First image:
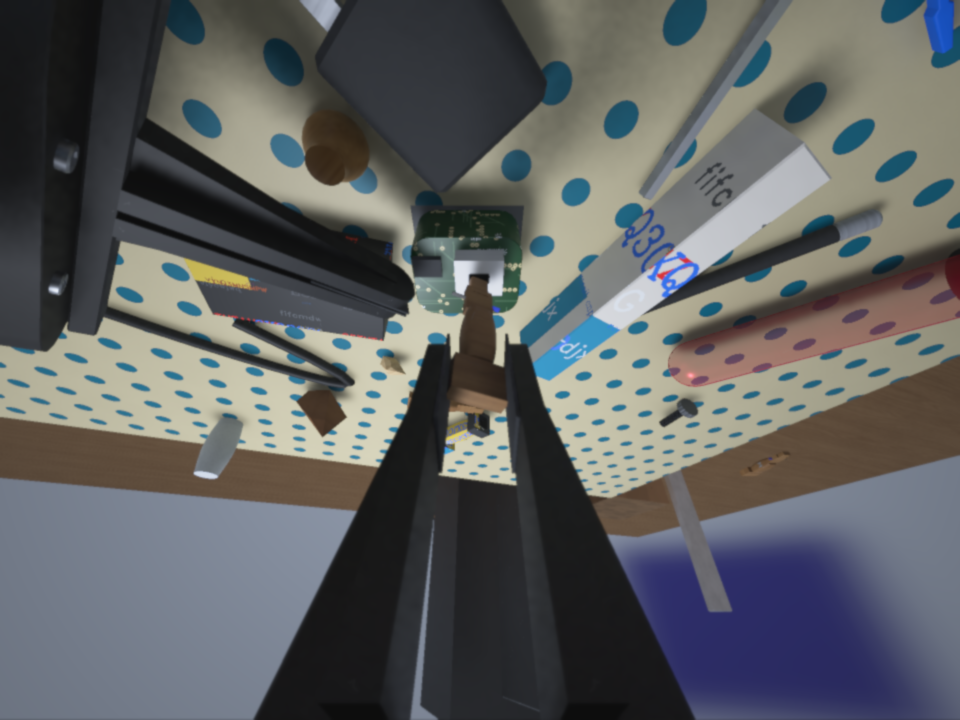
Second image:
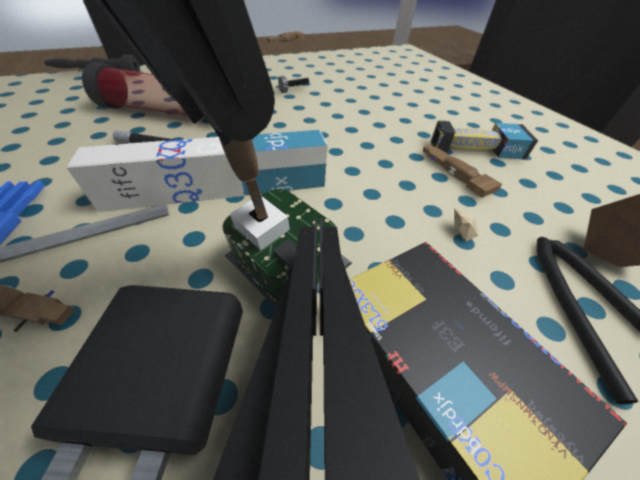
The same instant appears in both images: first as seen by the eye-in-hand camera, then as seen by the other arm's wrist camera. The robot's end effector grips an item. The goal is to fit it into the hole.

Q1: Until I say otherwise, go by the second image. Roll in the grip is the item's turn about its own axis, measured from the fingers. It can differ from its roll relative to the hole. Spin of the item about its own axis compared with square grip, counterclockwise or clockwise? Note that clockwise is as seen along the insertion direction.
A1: clockwise
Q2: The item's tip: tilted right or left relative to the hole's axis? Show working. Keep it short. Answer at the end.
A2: Tip at (261, 212)
30 mm back along its center line: (238, 146)
If it were straight, that would be at (243, 143)
The difference has a component of 5.6 px left
At about 3.36 px/mm, that's 5.6 / 3.36 = 1.7 mm
Its back end leans asin(1.7 / 30) = 3° that way, so its tip points right
Final answer: right
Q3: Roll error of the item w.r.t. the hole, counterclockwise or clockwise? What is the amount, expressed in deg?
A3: clockwise, 23°
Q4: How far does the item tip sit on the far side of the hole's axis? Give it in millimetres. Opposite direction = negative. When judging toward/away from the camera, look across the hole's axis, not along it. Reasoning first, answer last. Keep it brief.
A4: The second image: tip at (261, 212), hole at (258, 215)
The first image: tip at (478, 283), hole at (479, 279)
Let g be the gap along the axis, d the offset away from the second image's camera, and s the offset to the right in the second image
s ≈ 1.4 mm
In the second image it looks 0.6 mm out along the axis: 0.71 g + 0.7 d - 0.01 s = 0.6
In the first image it looks -0.3 mm across the axis (right is positive): 0.9 d - 0.45 s = -0.3
Solving: g = 0.5 mm, d = 0.4 mm
Final answer: +0.4
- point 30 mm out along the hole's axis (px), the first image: (478, 335)
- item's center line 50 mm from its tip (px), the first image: (477, 383)
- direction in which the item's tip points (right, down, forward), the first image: [0.00, -0.69, 0.73]
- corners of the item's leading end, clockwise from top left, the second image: (254, 208), (264, 205), (268, 217), (258, 220)
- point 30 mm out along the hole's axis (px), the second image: (239, 146)
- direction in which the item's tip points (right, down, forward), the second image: [0.07, 0.59, 0.81]
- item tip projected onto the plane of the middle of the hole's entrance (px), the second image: (261, 213)
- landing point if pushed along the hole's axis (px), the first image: (478, 282)
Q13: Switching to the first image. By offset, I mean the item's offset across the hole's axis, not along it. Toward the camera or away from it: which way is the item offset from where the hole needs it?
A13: Away
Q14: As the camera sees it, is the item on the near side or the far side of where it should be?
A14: the far side
